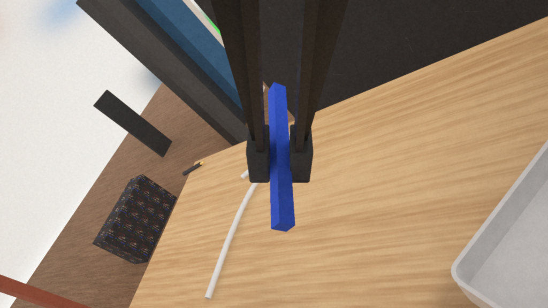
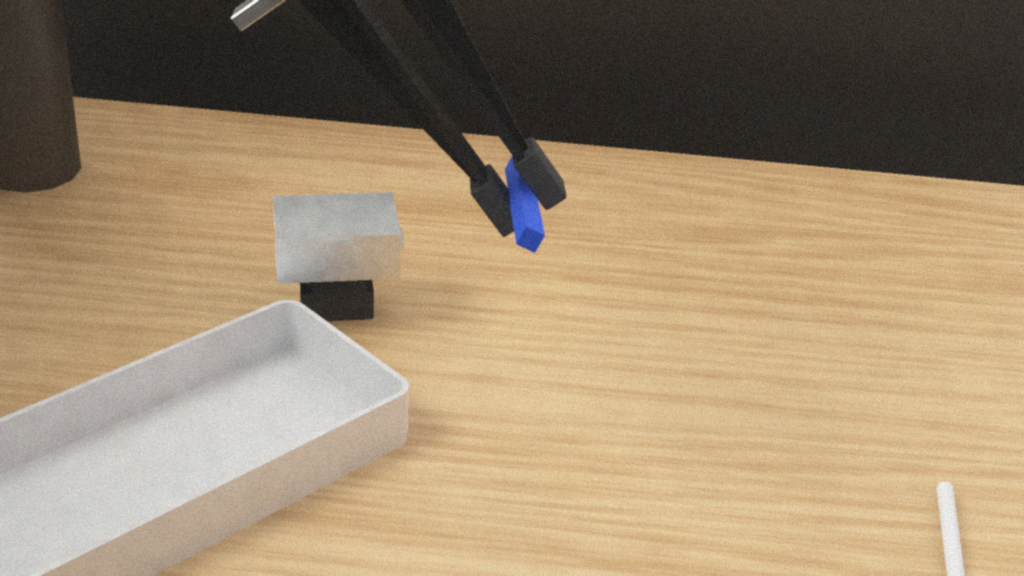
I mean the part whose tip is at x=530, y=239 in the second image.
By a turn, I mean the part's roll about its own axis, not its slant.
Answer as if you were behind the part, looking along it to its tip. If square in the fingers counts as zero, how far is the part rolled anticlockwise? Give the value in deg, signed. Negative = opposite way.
-28

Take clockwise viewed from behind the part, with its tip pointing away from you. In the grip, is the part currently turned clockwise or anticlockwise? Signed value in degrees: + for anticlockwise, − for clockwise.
-28

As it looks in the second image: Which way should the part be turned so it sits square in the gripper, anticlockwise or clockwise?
clockwise

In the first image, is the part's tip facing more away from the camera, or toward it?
away
